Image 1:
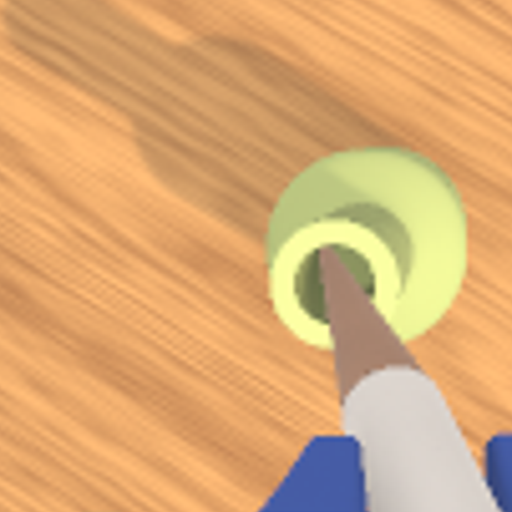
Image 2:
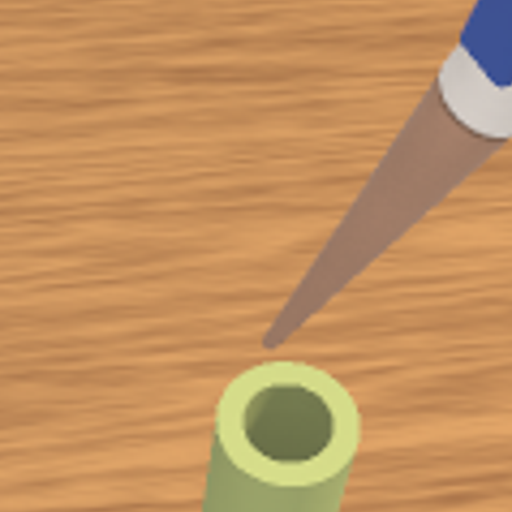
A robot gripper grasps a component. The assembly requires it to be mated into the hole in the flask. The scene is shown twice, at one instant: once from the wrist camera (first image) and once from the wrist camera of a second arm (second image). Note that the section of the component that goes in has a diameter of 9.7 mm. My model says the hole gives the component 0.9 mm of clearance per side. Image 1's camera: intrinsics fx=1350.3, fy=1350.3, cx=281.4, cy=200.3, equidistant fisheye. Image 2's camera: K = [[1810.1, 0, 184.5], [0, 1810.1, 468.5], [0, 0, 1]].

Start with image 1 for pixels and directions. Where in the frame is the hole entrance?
[334, 284]

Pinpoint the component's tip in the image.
[326, 252]

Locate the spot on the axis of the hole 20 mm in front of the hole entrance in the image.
[319, 301]

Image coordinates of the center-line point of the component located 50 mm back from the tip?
[391, 411]

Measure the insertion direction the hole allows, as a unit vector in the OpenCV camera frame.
[0.13, -0.04, 0.99]

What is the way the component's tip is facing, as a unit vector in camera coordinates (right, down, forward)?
[-0.10, -0.27, 0.96]

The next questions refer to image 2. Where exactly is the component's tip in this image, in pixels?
[269, 343]

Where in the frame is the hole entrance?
[288, 423]

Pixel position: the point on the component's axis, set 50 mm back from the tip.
[480, 99]

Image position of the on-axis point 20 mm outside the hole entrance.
[307, 336]

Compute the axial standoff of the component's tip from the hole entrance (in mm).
11.8 mm

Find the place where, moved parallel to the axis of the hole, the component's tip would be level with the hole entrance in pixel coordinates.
[259, 393]

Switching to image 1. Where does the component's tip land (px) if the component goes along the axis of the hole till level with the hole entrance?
[334, 246]

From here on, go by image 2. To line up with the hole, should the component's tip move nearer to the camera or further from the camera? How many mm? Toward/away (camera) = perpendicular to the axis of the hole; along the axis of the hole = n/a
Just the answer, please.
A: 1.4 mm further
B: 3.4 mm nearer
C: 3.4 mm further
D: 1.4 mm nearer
B

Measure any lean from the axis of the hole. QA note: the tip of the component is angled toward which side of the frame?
Left
